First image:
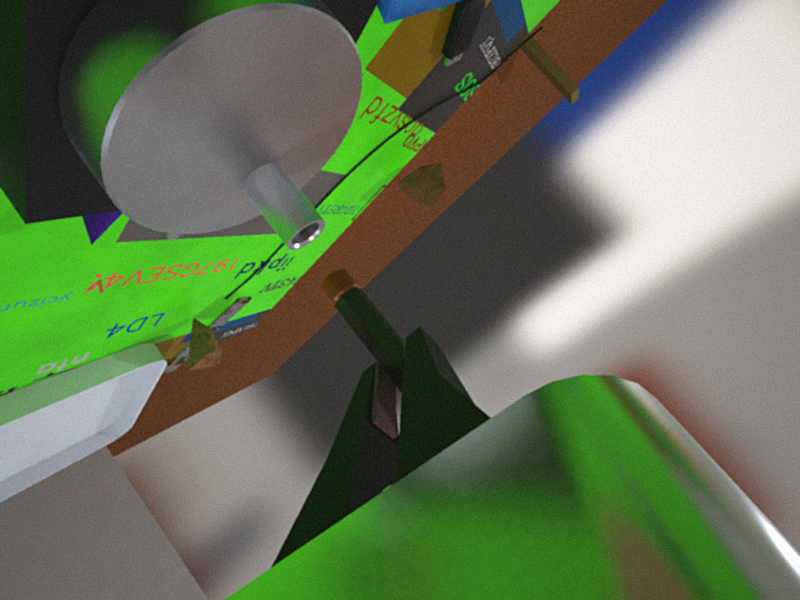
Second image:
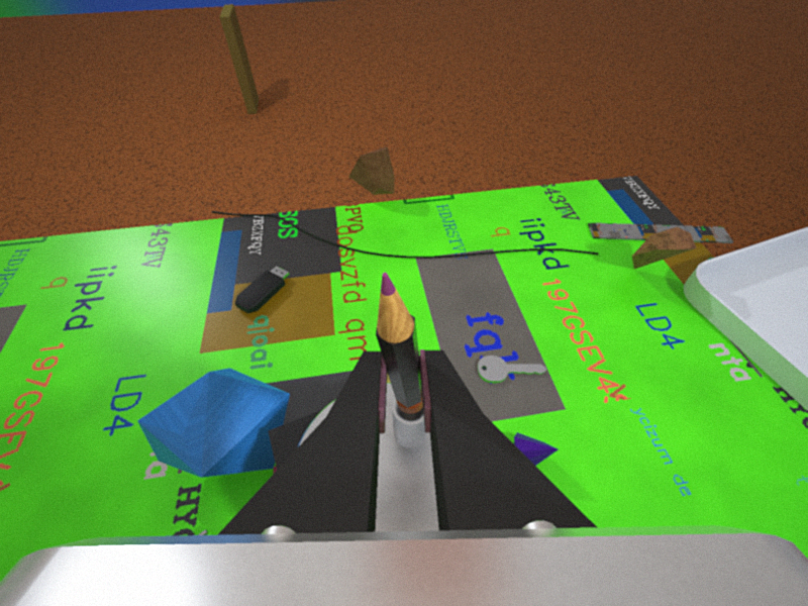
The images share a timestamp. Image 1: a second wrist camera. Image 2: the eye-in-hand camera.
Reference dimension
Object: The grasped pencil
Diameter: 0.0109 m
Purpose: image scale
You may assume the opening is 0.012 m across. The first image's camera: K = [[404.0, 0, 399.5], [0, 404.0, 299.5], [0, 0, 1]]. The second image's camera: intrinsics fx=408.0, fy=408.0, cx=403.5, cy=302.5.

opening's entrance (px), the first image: (306, 235)
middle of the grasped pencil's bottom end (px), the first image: (333, 278)
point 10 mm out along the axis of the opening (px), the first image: (323, 256)
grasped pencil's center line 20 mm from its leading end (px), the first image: (368, 322)
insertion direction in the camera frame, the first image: [-0.62, -0.78, 0.11]
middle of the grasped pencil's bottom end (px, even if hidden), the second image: (410, 400)
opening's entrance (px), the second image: (410, 406)
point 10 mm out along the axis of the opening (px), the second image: (411, 395)
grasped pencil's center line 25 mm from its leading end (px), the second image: (406, 378)
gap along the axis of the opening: 20.2 mm
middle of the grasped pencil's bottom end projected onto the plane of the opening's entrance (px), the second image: (410, 422)
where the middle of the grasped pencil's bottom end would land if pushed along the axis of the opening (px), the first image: (297, 233)
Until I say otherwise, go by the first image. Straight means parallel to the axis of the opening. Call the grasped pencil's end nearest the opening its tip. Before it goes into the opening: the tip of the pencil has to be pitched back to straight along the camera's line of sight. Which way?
Toward the lens
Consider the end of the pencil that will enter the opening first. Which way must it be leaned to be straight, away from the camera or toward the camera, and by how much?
Toward the camera, 11°
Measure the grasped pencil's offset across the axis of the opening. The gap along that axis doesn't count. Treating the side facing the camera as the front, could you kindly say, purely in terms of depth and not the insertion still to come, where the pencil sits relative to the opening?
In front of it
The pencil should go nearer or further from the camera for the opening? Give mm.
Further, 6.8 mm.
